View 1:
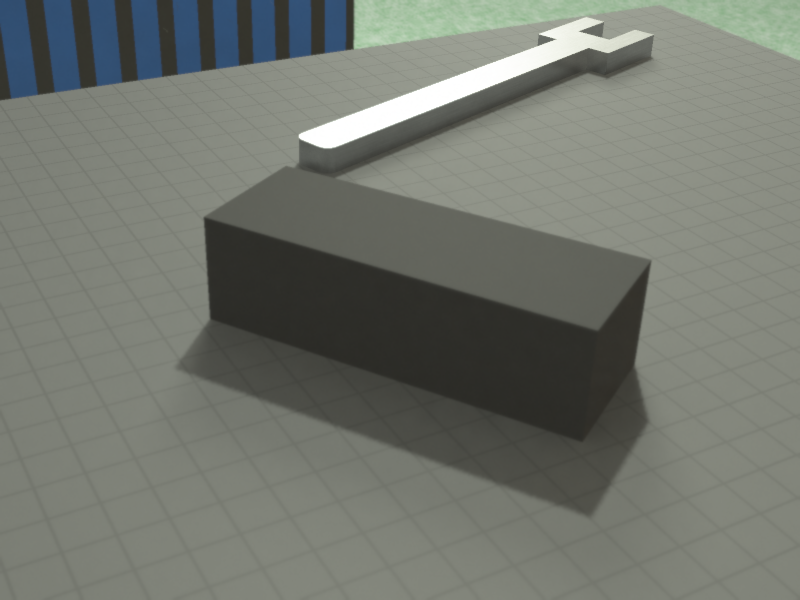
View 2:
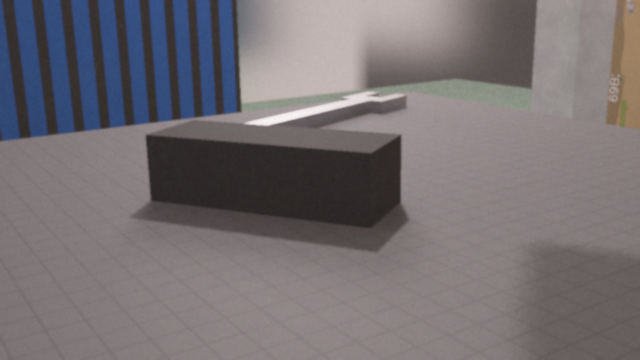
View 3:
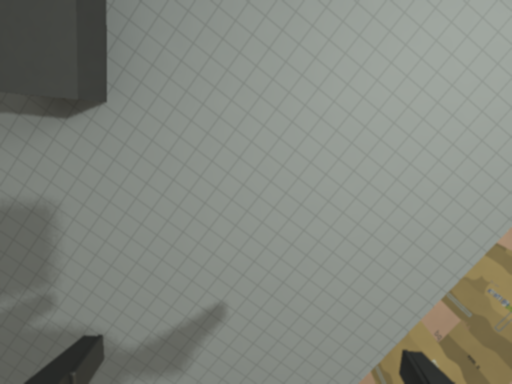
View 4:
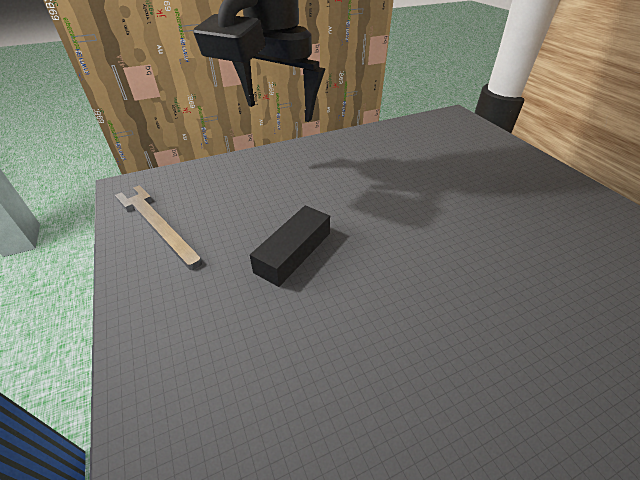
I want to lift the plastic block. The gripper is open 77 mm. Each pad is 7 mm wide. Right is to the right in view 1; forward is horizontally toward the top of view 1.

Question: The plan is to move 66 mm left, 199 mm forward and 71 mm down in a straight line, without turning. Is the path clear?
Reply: Yes
